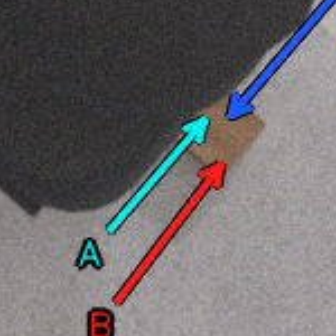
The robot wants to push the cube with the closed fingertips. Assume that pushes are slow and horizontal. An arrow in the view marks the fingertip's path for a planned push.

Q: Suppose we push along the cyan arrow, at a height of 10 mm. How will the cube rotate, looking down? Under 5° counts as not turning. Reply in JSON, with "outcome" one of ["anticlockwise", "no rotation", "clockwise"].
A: {"outcome": "clockwise"}
